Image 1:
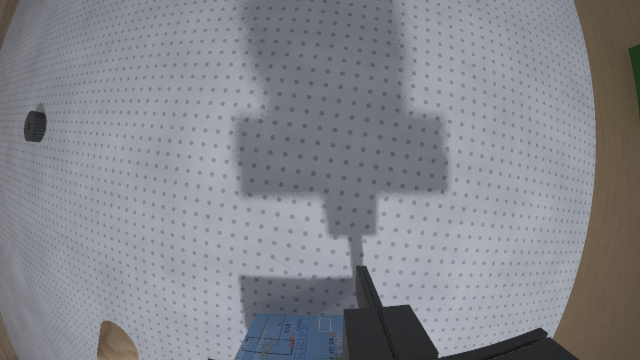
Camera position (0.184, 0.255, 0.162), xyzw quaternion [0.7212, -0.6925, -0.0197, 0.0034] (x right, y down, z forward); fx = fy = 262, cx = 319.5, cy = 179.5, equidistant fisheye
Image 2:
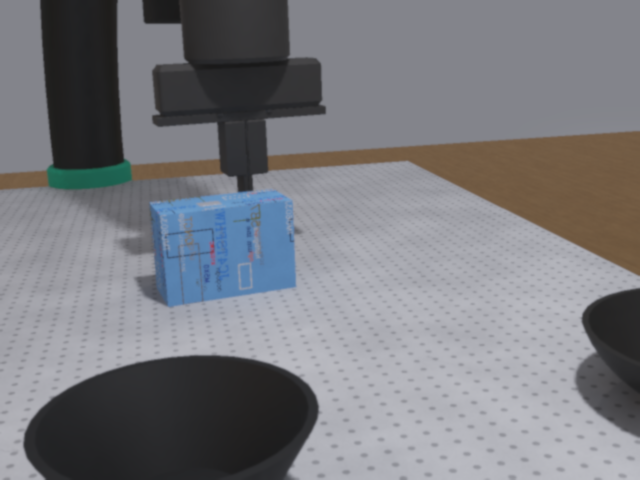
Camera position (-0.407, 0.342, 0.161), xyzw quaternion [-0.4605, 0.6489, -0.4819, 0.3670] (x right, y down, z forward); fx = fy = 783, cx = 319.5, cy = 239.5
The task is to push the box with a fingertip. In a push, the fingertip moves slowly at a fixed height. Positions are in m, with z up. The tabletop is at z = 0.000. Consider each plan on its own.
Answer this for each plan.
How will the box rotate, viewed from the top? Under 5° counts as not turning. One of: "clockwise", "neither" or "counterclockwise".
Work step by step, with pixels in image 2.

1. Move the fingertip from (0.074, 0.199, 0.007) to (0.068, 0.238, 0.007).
Center of mass: (223, 245)
Path: (310, 261) to (254, 272)
The line of the push goes through the center of mass.
That leaves almost no lever to turn it.
Answer: neither

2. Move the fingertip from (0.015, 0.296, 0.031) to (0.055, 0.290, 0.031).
Center of mass: (223, 245)
Path: (173, 270) to (174, 250)
Looking along the push, its line passes 0.030 m left of the center of mass.
Pushing on the left turns it clockwise.
Answer: clockwise

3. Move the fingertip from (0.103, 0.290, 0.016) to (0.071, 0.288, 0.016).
Center of mass: (223, 245)
Path: (167, 254) to (176, 267)
Looking along the push, its line passes 0.029 m right of the center of mass.
Pushing on the right turns it counterclockwise.
Answer: counterclockwise

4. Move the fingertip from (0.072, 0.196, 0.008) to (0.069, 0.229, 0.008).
Center of mass: (223, 245)
Path: (315, 260) to (268, 268)
Looking along the push, its line passes 0.002 m right of the center of mass.
That leaves almost no lever to turn it.
Answer: neither

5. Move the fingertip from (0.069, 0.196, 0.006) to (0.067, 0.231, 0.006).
Center of mass: (223, 245)
Path: (316, 264) to (265, 272)
Looking along the push, its line passes 0.001 m right of the center of mass.
That leaves almost no lever to turn it.
Answer: neither
